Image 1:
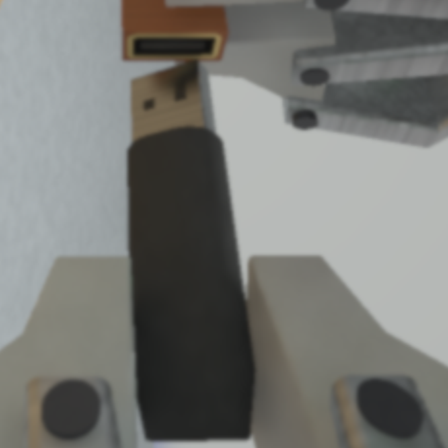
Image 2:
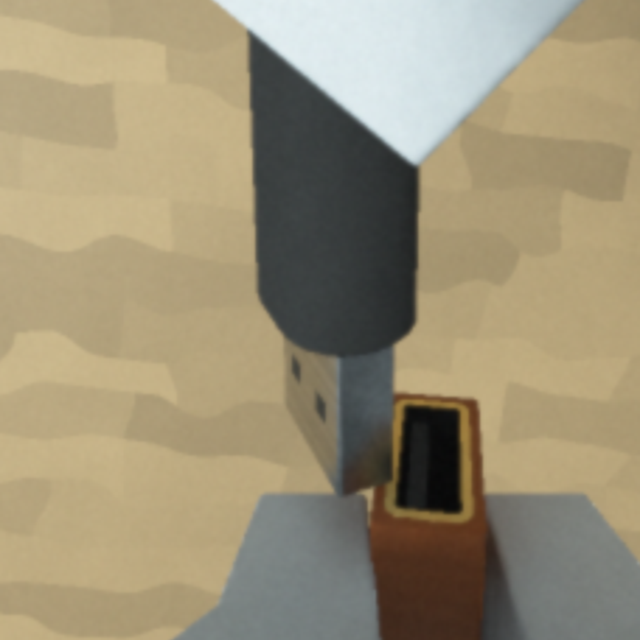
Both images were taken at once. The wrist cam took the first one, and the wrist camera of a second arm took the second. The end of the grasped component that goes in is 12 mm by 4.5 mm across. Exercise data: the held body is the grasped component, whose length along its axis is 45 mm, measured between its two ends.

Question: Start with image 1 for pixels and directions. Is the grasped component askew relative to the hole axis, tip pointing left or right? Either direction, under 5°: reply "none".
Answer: none

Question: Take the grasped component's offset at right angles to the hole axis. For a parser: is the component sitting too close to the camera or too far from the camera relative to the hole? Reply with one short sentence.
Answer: It is too far from the camera.

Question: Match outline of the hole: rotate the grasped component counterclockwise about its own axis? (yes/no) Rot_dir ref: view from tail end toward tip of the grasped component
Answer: No

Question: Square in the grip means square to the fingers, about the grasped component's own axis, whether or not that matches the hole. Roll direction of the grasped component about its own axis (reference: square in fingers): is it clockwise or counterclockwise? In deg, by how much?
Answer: Counterclockwise, 31°

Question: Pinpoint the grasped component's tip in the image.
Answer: (168, 74)

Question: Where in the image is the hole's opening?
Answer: (173, 46)

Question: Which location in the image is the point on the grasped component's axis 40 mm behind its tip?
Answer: (192, 378)

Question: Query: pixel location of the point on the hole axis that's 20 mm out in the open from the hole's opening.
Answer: (184, 176)

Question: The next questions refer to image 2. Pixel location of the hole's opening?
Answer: (430, 454)

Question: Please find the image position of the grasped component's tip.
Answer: (335, 442)

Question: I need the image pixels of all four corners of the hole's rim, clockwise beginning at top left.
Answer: (403, 404), (460, 408), (462, 516), (394, 508)

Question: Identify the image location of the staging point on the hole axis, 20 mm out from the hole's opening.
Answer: (436, 219)

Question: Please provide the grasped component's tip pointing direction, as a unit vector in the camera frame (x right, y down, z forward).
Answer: [0.01, 0.96, 0.27]

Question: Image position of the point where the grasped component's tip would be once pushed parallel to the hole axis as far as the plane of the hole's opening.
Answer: (335, 444)

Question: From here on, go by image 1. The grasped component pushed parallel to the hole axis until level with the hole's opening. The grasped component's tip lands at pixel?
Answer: (168, 73)
